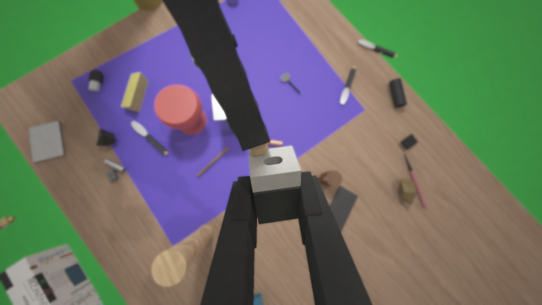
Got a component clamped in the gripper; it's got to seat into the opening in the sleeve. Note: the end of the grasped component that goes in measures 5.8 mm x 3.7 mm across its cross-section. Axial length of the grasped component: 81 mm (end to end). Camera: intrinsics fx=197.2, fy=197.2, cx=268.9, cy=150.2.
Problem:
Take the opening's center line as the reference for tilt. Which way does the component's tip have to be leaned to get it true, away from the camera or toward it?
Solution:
Toward

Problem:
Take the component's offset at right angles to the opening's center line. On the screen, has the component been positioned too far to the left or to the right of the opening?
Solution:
It has been positioned too far to the left.

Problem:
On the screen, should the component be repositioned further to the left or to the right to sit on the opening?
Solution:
It should be repositioned further to the right.

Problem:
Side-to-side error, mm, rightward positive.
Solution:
-3.6 mm

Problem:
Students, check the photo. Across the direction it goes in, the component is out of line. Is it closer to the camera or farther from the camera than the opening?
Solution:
Farther

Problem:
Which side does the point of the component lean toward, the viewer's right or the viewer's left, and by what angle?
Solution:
The viewer's right, 12°

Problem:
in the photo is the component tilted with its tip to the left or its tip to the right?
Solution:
right
